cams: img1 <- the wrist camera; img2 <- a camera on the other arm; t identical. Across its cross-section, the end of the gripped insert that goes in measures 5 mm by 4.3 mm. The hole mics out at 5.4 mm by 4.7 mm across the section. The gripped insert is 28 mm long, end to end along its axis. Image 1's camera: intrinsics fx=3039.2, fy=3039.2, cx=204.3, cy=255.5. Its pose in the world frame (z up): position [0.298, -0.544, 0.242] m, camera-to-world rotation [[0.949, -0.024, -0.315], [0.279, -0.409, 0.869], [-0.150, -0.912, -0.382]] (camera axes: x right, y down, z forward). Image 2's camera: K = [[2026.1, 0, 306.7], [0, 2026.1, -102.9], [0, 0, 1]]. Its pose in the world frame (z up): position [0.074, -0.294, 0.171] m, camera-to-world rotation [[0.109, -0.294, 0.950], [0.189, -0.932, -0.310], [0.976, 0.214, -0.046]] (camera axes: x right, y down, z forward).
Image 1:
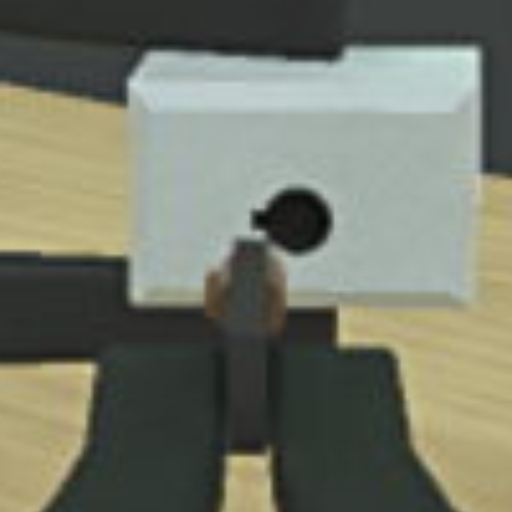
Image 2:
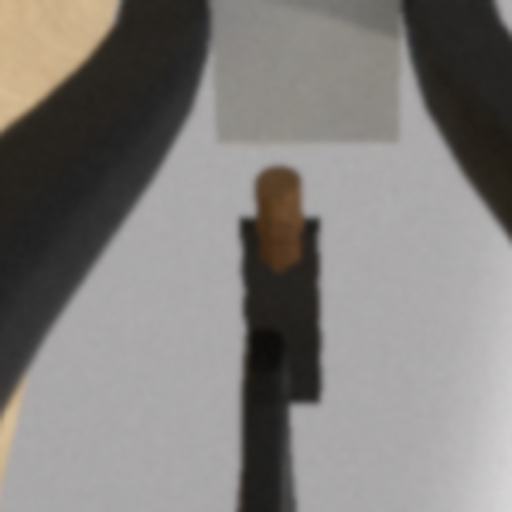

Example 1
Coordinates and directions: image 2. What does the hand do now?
Tilt the gripped insert's rear end 4° to the near side, pivoting on its tip. Shift the gripped insert 1.7 mm right and 2.2 mm to the far side. Then slide it straight in.
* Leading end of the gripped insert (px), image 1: (251, 276)
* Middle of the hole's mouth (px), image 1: (297, 221)
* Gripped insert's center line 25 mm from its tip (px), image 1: (247, 381)
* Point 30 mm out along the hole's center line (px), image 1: (260, 335)
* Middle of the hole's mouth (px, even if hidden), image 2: (295, 82)
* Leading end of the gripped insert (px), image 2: (278, 180)
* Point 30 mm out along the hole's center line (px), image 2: (300, 340)
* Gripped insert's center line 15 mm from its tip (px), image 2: (281, 301)
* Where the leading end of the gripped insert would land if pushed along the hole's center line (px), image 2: (276, 96)
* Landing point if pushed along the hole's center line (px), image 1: (263, 244)
